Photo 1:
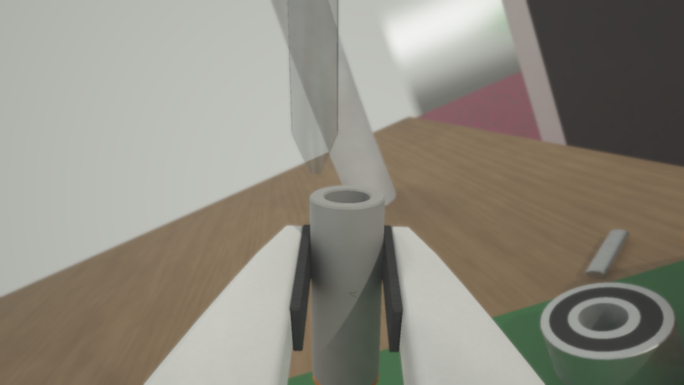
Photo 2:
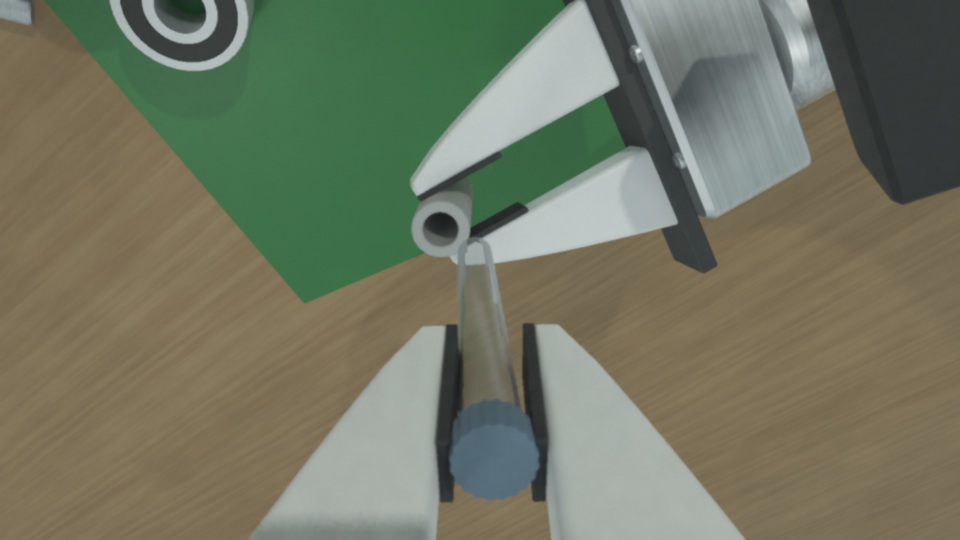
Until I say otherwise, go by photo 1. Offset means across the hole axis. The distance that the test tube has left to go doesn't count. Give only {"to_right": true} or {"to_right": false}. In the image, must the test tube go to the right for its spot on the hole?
{"to_right": true}

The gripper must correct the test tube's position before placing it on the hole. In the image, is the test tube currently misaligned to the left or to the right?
To the left

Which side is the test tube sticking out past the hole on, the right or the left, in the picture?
left

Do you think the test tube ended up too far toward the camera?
Yes

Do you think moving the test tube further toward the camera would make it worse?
Yes

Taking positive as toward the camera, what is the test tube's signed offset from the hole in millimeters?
+7.4 mm

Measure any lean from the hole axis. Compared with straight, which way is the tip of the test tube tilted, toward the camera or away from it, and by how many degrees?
Away from the camera, 3°

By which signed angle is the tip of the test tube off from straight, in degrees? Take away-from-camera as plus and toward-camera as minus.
+3°
